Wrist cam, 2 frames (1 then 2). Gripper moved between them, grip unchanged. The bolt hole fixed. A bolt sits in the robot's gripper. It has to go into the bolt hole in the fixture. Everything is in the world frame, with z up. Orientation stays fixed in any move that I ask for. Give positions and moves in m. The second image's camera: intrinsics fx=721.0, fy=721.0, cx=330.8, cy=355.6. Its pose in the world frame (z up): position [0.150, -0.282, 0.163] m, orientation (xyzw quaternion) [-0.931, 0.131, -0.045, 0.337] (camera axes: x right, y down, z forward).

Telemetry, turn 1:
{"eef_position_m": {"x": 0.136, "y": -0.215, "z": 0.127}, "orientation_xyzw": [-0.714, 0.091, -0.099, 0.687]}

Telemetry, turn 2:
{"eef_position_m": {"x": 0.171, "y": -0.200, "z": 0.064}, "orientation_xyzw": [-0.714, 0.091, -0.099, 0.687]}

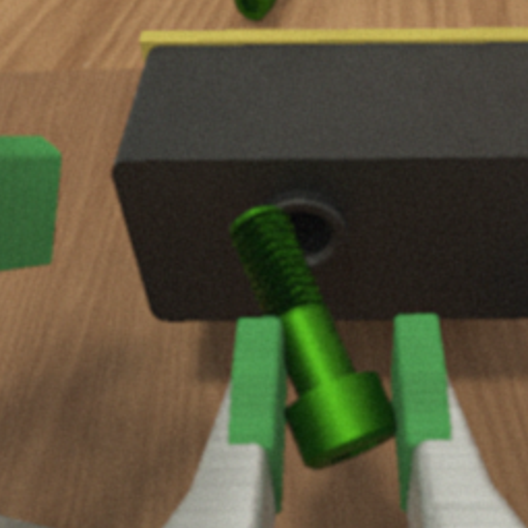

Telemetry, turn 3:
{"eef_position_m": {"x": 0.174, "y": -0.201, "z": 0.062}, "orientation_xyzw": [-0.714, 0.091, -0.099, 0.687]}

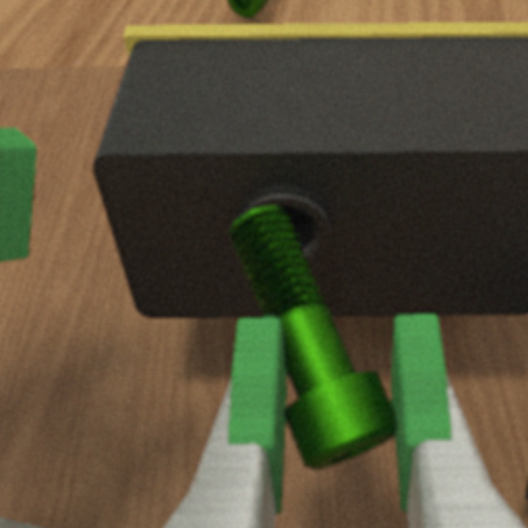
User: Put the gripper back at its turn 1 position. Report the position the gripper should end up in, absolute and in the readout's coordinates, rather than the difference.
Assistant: {"x": 0.136, "y": -0.215, "z": 0.127}
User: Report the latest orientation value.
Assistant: [-0.714, 0.091, -0.099, 0.687]
